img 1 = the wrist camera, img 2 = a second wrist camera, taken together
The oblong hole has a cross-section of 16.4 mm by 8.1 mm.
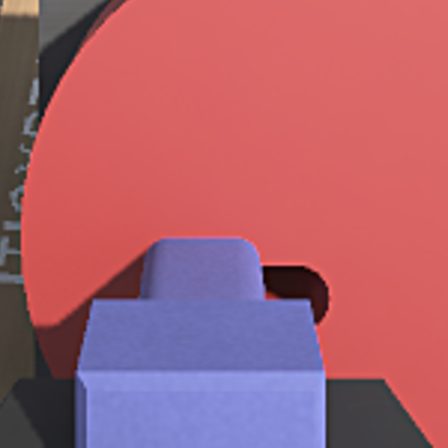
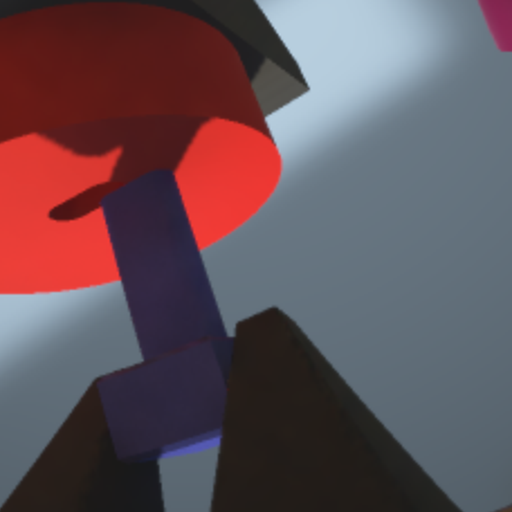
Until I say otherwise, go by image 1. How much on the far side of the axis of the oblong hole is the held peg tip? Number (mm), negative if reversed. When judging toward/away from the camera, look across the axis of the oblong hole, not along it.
-4.7

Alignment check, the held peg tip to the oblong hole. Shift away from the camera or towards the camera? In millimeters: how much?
Away, 4.7 mm
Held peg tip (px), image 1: (202, 264)
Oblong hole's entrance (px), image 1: (265, 298)
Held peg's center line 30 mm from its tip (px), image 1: (201, 398)
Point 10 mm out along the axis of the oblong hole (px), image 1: (270, 338)
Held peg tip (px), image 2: (136, 188)
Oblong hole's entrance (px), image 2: (87, 202)
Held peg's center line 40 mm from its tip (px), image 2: (203, 405)
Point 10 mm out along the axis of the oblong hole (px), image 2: (99, 253)
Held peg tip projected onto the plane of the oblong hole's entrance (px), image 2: (136, 188)
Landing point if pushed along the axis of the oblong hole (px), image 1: (202, 263)
